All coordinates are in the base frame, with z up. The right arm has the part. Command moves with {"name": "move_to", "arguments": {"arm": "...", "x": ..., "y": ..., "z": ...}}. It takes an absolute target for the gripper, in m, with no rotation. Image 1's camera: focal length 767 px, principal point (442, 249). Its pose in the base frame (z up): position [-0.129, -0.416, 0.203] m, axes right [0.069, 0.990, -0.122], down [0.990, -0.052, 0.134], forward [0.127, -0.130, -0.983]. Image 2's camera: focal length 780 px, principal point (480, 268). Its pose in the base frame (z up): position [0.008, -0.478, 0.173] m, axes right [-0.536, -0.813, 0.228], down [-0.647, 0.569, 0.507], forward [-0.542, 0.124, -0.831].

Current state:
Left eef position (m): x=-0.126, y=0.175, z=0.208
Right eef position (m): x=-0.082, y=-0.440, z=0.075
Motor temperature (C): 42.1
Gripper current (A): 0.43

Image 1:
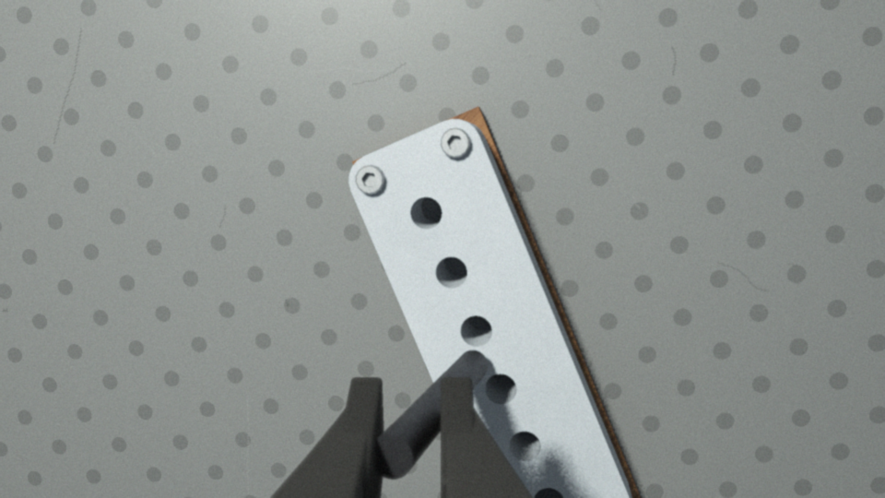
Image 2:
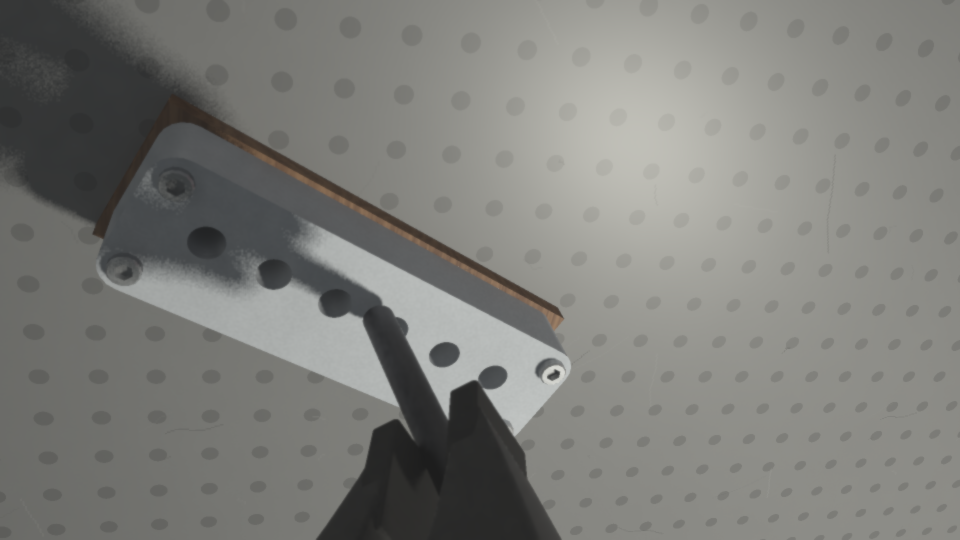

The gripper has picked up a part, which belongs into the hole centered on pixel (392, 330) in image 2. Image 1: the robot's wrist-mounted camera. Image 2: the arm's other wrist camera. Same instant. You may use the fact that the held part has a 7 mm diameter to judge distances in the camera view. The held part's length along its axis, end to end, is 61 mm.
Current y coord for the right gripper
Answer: -0.440
